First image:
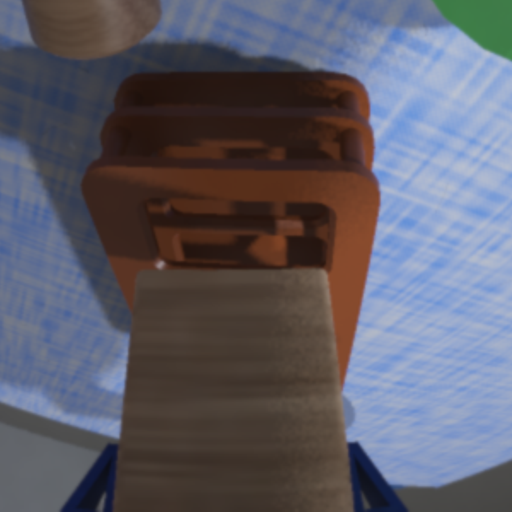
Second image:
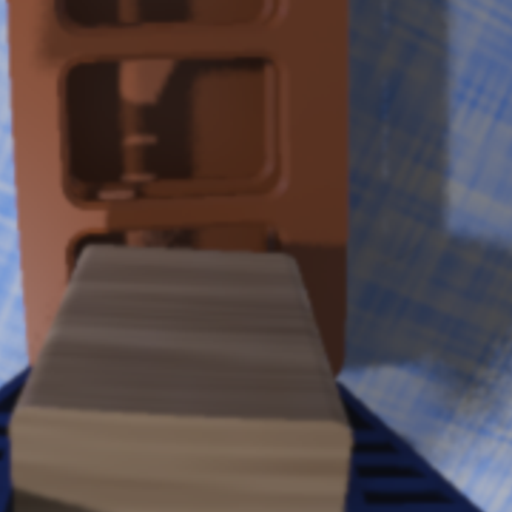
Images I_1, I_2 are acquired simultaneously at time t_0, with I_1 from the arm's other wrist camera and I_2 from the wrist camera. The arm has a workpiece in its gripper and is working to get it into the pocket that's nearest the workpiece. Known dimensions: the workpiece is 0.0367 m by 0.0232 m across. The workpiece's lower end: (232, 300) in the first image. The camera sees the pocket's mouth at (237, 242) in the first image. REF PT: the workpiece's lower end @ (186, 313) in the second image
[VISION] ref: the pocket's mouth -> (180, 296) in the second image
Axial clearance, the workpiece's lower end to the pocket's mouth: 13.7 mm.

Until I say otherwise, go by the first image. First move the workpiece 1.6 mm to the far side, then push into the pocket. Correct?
No. That move goes the wrong way. Swing the workpiece's back end 6° left, pivoting on its tip. Turn it 4° counterclockwise, as seen from its back end. Shift the workpiece 1.6 mm to the near side. Then slide it straight in.
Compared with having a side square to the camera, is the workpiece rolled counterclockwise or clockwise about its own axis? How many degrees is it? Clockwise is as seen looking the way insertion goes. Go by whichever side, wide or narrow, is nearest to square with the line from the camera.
0°
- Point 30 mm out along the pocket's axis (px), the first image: (222, 369)
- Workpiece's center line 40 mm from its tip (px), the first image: (233, 493)
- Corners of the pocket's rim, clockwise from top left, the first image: (139, 201), (331, 206), (325, 276), (160, 270)
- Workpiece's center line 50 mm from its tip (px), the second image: (180, 451)
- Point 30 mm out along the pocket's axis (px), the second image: (196, 358)
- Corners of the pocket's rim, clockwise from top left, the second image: (71, 235), (282, 225), (282, 352), (80, 364)
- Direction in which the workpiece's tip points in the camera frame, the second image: [-0.04, -0.17, 0.98]
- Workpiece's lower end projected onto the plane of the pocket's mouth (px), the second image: (179, 288)
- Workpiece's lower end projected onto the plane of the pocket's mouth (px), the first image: (238, 246)
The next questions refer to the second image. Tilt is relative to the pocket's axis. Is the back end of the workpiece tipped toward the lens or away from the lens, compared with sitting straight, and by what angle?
Toward the lens, 2°
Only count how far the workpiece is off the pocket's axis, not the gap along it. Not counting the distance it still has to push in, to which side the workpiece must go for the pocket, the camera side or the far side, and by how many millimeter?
To the far side, 1.6 mm.
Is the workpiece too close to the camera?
Yes.
